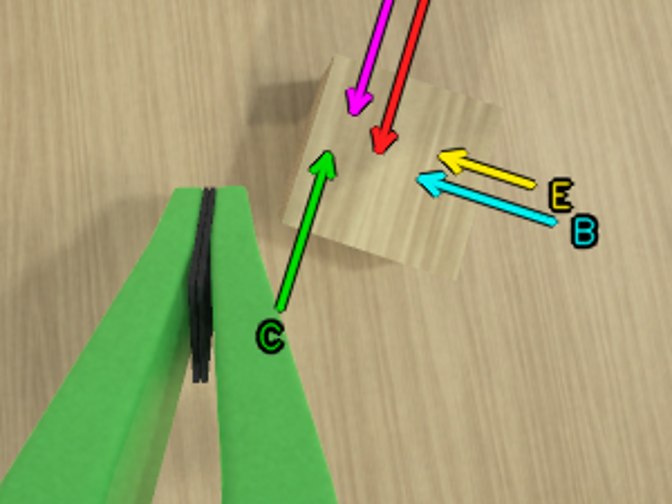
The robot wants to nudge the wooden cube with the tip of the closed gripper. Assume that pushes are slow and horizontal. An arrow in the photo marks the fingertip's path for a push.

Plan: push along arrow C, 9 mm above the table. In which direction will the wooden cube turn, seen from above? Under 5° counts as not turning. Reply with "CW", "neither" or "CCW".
CW
